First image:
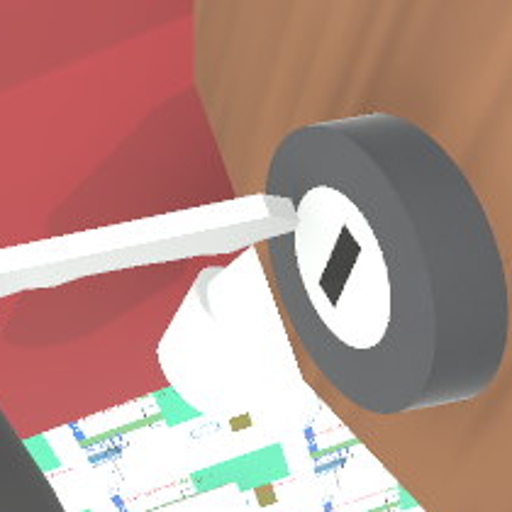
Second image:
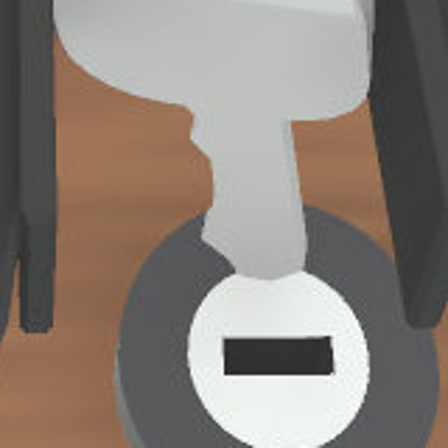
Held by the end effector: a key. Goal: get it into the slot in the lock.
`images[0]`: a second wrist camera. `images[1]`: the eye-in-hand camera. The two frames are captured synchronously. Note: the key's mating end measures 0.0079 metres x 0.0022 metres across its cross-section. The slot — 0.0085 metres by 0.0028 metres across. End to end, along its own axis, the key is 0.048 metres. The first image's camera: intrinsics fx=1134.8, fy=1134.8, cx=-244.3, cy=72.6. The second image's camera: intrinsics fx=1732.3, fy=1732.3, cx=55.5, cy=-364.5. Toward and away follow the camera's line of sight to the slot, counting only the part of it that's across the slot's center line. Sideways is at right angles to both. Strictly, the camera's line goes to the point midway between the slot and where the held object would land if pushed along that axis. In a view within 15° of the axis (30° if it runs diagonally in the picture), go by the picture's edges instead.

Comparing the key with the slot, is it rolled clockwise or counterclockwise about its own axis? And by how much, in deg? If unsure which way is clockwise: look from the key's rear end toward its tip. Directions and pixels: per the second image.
15 deg clockwise

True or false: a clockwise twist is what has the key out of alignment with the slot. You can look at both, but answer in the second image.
True

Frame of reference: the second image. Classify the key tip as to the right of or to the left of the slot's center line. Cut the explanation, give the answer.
left

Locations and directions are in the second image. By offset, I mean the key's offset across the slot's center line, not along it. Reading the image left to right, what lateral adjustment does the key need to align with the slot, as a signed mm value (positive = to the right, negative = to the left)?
+4 mm

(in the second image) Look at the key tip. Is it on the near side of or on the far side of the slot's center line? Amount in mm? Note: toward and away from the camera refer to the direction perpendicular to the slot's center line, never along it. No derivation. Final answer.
6 mm to the far side

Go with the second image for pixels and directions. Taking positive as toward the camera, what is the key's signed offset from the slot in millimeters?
-6 mm
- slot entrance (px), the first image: [339, 266]
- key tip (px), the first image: [292, 214]
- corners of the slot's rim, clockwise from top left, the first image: [344, 222], [362, 248], [334, 308], [318, 282]
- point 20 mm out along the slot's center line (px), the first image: [113, 306]
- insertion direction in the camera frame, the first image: [0.99, -0.16, 0.05]
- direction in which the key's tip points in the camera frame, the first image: [0.96, -0.23, -0.13]
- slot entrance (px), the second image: [278, 356]
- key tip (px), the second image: [257, 265]
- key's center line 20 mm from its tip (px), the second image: [235, 144]
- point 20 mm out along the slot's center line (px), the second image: [313, 264]
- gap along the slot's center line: 0 mm
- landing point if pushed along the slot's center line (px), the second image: [257, 267]
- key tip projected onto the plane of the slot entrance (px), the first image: [297, 213]
